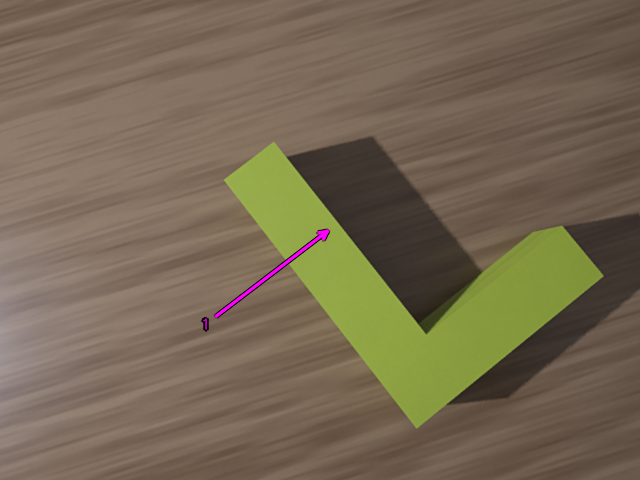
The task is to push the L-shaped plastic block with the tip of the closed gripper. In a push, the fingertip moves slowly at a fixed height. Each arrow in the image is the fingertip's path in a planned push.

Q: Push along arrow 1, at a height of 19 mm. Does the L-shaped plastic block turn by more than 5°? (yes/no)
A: yes
